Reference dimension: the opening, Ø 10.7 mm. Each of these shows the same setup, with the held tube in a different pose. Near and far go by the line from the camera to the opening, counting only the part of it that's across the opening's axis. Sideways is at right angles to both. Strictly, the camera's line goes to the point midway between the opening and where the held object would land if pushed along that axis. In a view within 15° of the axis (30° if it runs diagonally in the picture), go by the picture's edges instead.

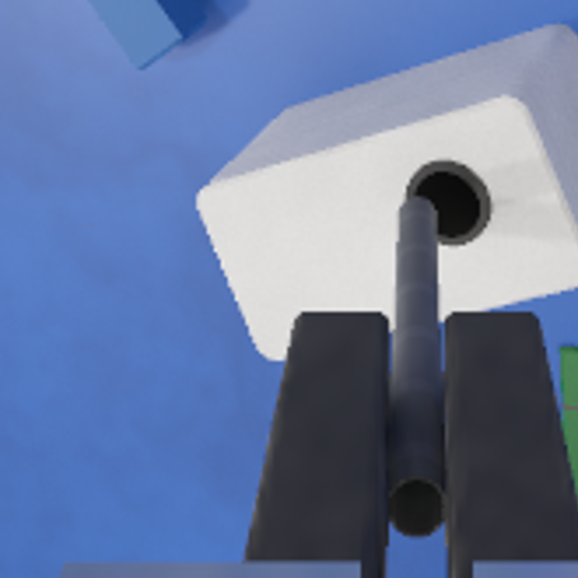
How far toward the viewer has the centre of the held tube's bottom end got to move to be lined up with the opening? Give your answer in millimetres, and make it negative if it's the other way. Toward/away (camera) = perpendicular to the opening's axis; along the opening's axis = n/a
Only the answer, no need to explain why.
3.6
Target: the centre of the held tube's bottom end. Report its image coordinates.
[416, 215]

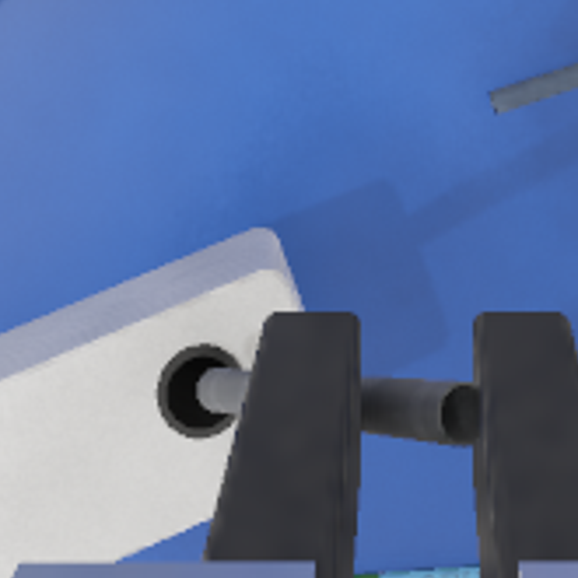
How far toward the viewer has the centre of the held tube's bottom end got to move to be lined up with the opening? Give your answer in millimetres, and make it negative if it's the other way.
-2.9
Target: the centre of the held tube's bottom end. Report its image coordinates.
[216, 389]

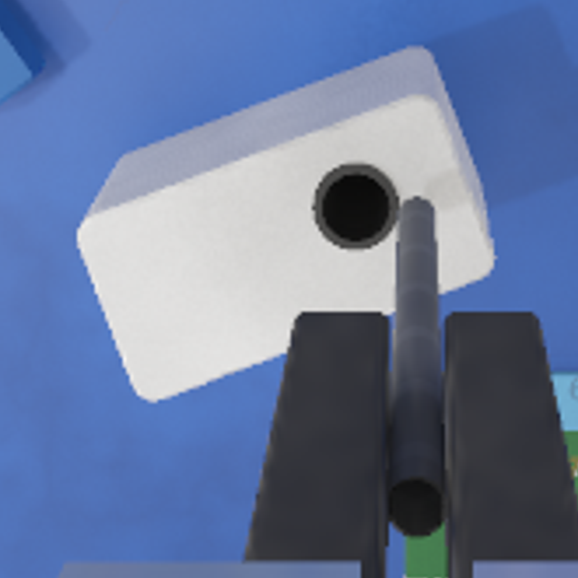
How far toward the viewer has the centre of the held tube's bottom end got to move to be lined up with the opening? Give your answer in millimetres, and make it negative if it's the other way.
-0.6
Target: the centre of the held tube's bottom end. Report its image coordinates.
[416, 215]

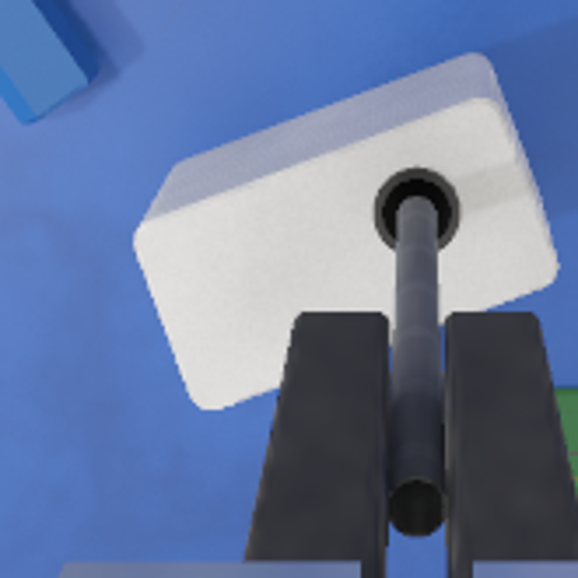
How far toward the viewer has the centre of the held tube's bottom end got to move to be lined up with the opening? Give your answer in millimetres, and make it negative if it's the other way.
0.0
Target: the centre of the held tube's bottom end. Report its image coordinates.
[416, 215]

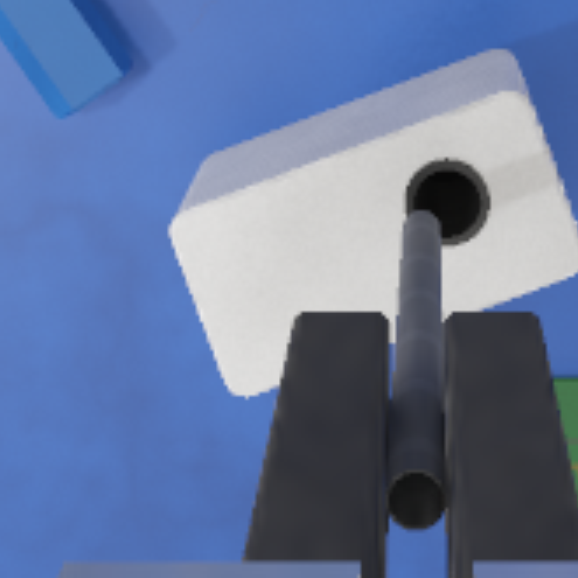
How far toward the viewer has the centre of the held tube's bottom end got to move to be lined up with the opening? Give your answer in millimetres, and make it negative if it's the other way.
1.9
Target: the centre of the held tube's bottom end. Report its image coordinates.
[421, 229]

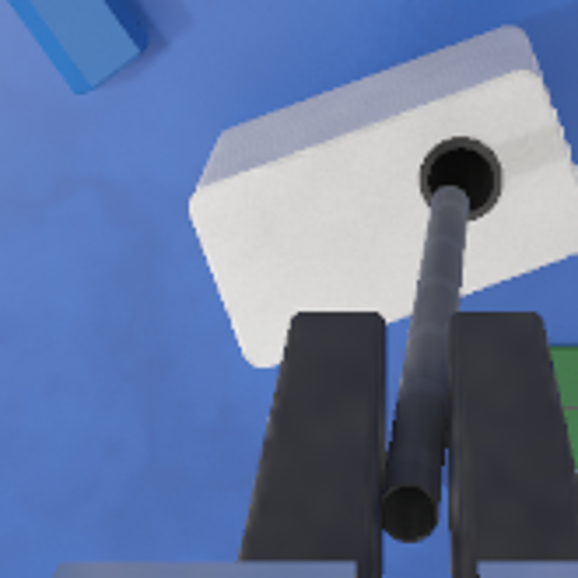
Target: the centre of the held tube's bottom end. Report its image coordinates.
[450, 204]
